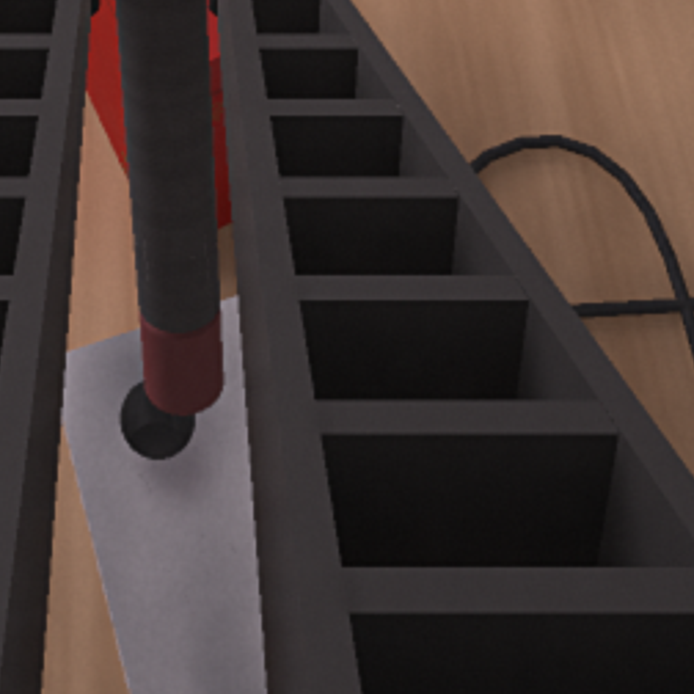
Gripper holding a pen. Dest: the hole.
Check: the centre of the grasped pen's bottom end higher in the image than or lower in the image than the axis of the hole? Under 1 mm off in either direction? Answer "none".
lower

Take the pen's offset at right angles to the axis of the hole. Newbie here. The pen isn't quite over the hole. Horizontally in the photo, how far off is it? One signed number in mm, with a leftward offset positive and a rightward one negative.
-3 mm

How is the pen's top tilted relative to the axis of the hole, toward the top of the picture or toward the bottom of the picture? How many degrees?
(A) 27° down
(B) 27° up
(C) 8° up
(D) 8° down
B

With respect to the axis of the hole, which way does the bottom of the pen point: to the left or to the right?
right

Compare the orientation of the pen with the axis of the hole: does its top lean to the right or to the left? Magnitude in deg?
3° left

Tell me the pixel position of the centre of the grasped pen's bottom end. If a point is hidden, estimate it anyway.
[184, 387]

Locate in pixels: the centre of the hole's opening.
[157, 417]

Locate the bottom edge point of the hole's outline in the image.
[157, 460]

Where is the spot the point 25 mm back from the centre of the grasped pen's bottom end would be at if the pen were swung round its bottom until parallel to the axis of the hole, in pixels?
[188, 324]

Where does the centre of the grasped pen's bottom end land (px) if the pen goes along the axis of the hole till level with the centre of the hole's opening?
[181, 430]

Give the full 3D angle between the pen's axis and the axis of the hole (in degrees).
28
